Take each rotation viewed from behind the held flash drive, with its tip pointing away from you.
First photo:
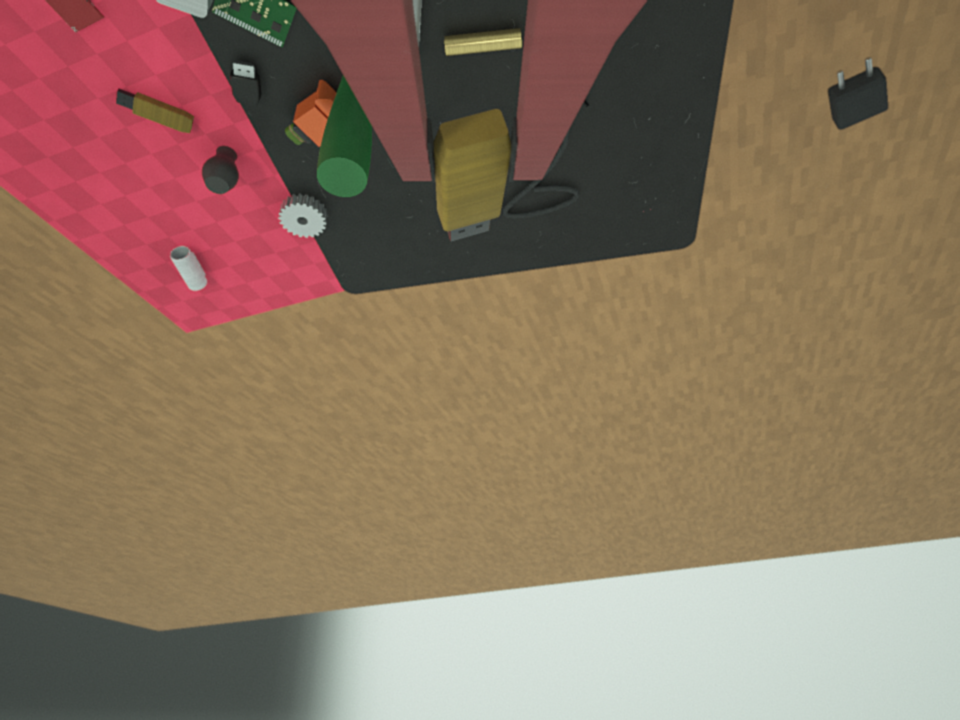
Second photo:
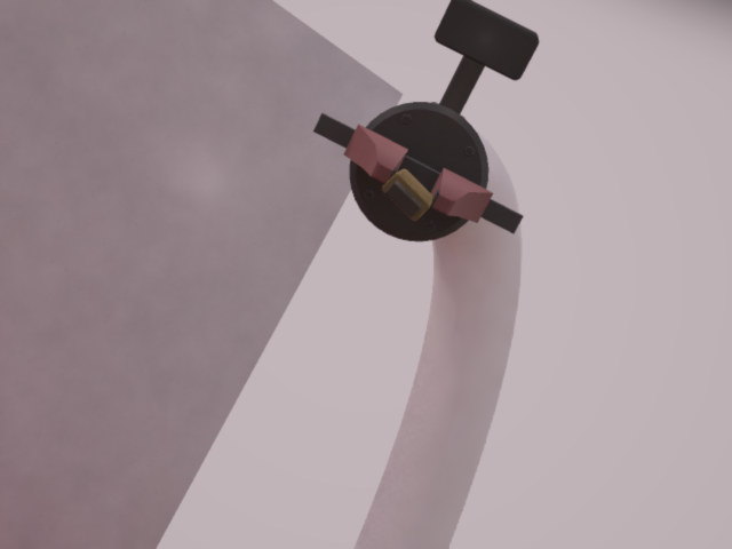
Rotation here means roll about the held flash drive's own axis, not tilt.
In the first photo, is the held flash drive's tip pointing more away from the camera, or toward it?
Away
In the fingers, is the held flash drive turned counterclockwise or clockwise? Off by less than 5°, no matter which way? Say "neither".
Counterclockwise
